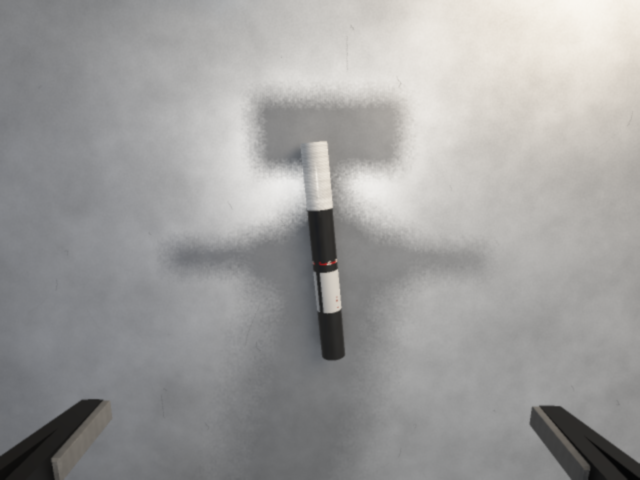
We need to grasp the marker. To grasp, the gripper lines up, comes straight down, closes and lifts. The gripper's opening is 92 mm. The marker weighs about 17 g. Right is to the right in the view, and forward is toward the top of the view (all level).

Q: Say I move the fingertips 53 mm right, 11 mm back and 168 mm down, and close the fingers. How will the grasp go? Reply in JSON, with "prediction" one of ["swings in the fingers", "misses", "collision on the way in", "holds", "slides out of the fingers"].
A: {"prediction": "collision on the way in"}

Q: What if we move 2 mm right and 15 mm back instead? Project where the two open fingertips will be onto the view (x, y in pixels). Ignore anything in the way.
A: [129, 468] and [531, 474]

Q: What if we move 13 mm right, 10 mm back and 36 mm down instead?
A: [215, 365] and [507, 369]

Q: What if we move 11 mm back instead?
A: [117, 451] and [524, 457]

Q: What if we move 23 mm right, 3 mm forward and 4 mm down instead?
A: [218, 387] and [622, 392]

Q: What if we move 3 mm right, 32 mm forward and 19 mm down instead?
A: [150, 247] and [518, 251]

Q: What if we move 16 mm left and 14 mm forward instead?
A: [29, 349] and [460, 354]
